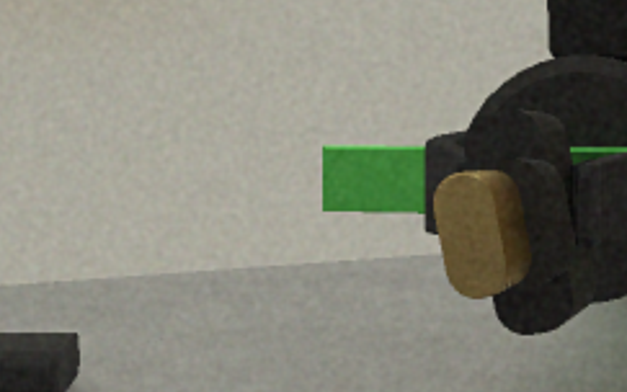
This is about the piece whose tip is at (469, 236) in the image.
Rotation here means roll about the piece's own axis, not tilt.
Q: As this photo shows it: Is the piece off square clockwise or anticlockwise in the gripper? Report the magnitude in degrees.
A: anticlockwise, 12°
